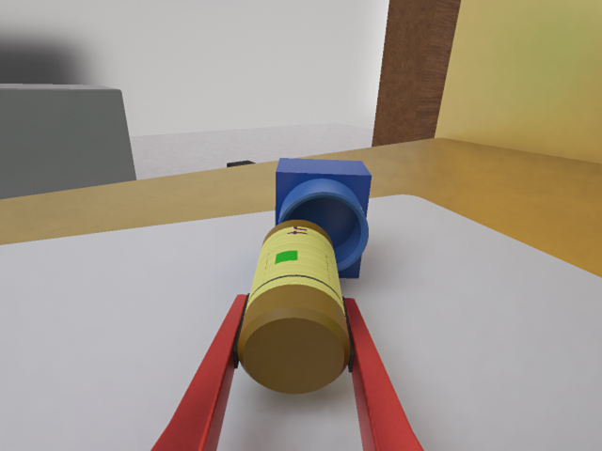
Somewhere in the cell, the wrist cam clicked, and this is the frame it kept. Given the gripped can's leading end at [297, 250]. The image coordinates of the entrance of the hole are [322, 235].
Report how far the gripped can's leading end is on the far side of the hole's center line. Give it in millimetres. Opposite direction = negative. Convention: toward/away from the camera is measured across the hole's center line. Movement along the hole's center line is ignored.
7.4

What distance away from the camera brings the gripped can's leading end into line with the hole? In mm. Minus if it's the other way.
-7.4

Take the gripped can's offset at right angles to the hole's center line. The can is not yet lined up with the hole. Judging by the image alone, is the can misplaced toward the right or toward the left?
Toward the left

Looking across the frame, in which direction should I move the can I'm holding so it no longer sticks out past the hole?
To the right.

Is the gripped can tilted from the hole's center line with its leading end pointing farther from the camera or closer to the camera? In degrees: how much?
0 deg

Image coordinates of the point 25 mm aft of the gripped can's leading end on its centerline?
[296, 280]

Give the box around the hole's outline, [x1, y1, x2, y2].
[284, 198, 361, 268]

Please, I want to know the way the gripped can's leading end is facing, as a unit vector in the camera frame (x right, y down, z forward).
[0.01, -0.41, 0.91]

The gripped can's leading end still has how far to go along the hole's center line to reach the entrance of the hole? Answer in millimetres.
0.2 mm

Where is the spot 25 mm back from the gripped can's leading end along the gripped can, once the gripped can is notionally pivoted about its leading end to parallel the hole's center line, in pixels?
[296, 280]

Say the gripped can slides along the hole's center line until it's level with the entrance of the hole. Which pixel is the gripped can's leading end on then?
[297, 250]
